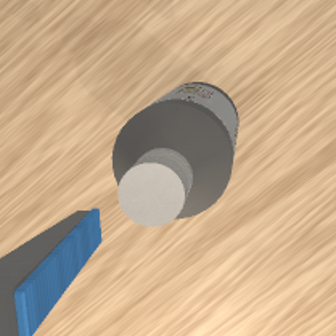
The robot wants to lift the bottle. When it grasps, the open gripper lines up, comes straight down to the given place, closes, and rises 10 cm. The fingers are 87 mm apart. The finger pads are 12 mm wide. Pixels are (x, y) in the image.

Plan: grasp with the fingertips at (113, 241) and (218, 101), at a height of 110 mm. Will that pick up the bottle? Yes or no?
Yes
